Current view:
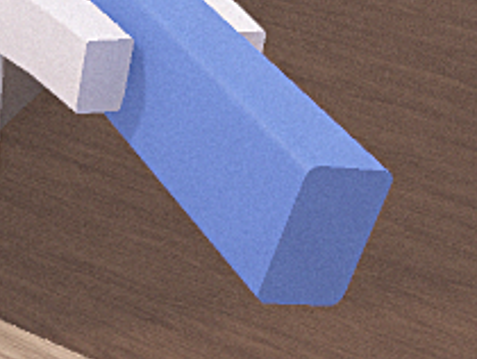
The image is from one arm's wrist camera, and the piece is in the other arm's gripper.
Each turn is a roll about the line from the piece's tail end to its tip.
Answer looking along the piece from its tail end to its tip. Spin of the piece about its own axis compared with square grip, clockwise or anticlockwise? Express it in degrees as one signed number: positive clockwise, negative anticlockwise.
-8

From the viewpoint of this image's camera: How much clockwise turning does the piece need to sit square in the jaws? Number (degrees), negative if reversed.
-8

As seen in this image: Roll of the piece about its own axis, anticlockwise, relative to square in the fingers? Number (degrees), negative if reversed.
-8
